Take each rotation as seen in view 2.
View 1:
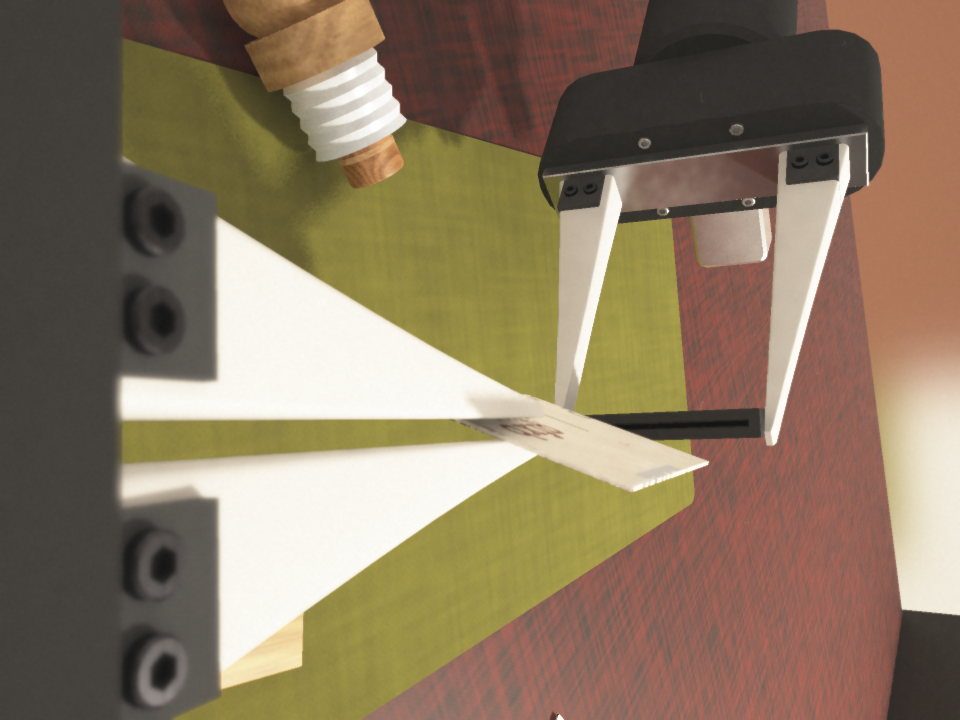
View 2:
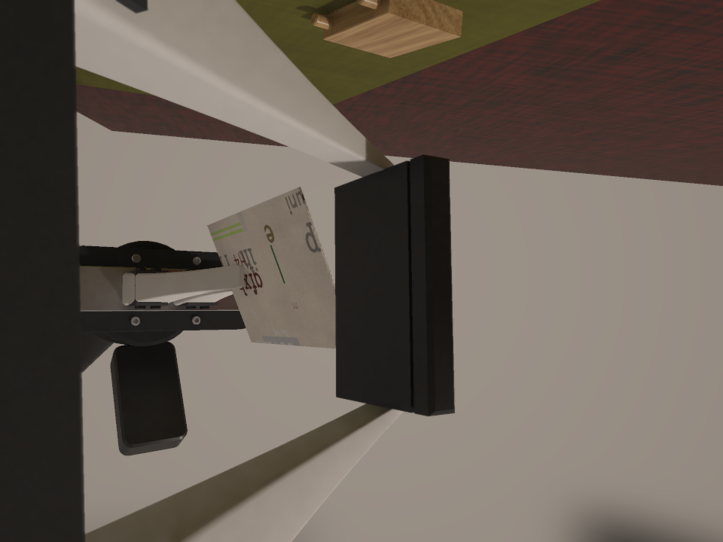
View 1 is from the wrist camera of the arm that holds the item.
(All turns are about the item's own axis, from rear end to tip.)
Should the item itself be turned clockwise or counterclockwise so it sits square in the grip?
clockwise

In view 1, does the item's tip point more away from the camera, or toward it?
away

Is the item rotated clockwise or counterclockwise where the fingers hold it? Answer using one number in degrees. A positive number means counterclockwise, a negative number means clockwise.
22
